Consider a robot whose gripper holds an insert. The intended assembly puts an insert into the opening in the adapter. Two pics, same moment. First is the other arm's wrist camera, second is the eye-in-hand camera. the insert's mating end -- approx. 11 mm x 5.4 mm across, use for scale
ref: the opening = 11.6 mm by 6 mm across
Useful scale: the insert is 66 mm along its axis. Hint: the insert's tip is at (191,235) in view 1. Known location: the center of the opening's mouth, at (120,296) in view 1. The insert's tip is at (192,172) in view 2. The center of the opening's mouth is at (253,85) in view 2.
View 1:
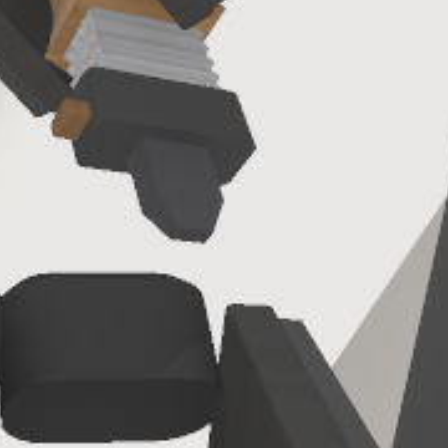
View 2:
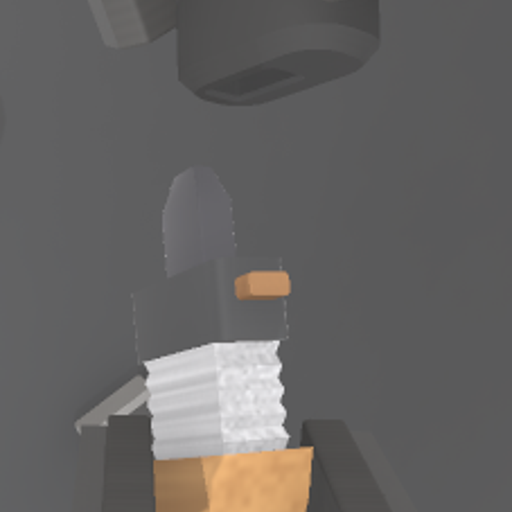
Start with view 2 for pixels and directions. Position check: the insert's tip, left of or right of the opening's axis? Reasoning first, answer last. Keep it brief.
Leading end at (192,172), opening at (253,85)
Gap along the axis ≈ 9.6 mm
Pushed straight in, it lands at (190,105)
Its miss has a component of 64.3 px left
Scale that way ≈ 7.24 px/mm
Offset = 64.3 / 7.24 = 8.9 mm
Answer: left
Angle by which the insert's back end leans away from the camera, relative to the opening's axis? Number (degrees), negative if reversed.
-2
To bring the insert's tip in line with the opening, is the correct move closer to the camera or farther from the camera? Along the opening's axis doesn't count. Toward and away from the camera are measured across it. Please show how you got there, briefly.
View 2: leading end at (192,172), opening at (253,85)
View 1: leading end at (191,235), opening at (120,296)
Let g be the gap along the axis, d the offset away from view 2's camera, and s the offset to the right in view 2
s ≈ -8.9 mm
In view 2 it looks 11.2 mm out along the axis: 0.95 g + 0.31 d + 0.01 s = 11.2
In view 1 it looks 6.9 mm out along the axis: 0.85 g - 0.47 d - 0.25 s = 6.9
Solving: g = 9.5 mm, d = 7.3 mm
Answer: closer
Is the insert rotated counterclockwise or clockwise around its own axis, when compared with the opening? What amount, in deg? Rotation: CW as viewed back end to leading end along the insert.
15 degrees counterclockwise
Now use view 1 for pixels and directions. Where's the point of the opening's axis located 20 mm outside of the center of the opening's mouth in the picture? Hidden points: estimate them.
(102,181)
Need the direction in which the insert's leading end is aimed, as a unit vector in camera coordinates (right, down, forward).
[0.15, 0.80, -0.58]
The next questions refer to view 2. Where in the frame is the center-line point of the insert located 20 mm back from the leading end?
(204,311)
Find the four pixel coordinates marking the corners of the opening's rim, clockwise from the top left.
(207,92), (271,69), (301,78), (238,100)
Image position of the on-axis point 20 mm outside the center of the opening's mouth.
(258,233)
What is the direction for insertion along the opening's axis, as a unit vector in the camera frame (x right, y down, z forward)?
[-0.03, -1.00, 0.03]
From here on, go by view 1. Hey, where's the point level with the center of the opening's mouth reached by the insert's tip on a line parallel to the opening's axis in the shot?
(203,292)
